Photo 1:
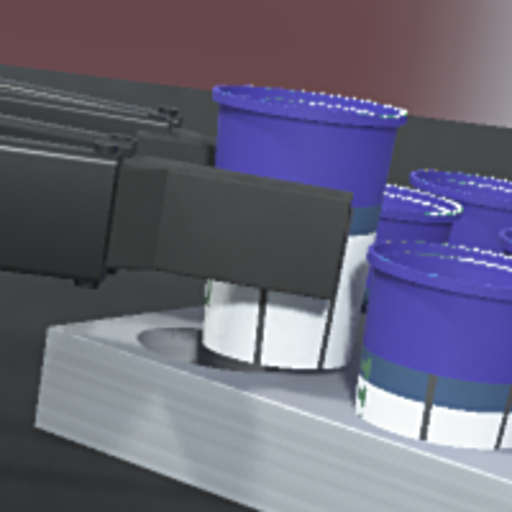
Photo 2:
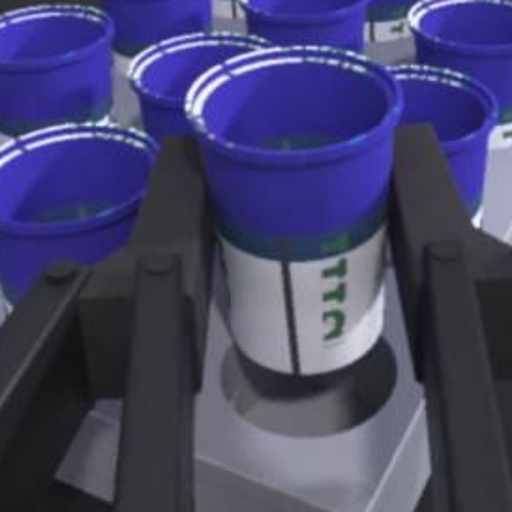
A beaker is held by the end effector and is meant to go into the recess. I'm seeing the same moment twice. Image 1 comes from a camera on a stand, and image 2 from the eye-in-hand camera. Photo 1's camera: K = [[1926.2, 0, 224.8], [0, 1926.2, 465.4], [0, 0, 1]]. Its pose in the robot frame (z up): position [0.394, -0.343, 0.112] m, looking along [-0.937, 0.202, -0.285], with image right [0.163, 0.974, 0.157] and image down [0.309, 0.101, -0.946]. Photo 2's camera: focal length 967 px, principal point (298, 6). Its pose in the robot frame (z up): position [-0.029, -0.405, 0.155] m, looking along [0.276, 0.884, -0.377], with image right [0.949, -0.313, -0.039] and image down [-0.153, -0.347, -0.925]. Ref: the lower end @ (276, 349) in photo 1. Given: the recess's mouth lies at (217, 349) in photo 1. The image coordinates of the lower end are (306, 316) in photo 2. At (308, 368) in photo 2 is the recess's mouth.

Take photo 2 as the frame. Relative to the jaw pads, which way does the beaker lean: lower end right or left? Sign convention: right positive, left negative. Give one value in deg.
+1

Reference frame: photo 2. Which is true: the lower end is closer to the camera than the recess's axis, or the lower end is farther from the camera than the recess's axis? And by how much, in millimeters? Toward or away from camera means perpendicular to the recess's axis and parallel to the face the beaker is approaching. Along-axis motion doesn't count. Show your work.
Photo 2: lower end at (306, 316), recess at (308, 368)
Photo 1: lower end at (276, 349), recess at (217, 349)
Let g be the gap along the axis, d the offset away from photo 2's camera, and s the offset to the right in photo 2
s ≈ 0.1 mm
In photo 2 it looks 9.7 mm out along the axis: 0.74 g + 0.68 d = 9.7
In photo 1 it looks 12.0 mm across the axis (right is positive): 1.0 d - 0.1 s = 12.0
Solving: g = 2.1 mm, d = 12.0 mm
=> Farther, 12.0 mm

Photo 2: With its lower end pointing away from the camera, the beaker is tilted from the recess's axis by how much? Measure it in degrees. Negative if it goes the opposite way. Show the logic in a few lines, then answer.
Lower end at (306, 316)
50 mm back along its center line: (294, 100)
If it were straight, that would be at (296, 95)
The difference has a component of 4.4 px closer to the camera
At about 2.56 px/mm, that's 4.4 / 2.56 = 1.7 mm
Its upper end leans asin(1.7 / 50) = 2° that way, so its lower end points farther from the camera
=> +2
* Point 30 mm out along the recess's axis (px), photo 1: (240, 206)
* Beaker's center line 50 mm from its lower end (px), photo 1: (309, 105)
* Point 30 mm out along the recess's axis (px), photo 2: (302, 236)
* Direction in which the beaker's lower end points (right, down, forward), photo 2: [0.05, 0.91, 0.41]
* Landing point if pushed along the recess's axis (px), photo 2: (307, 325)
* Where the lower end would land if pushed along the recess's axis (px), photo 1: (274, 359)
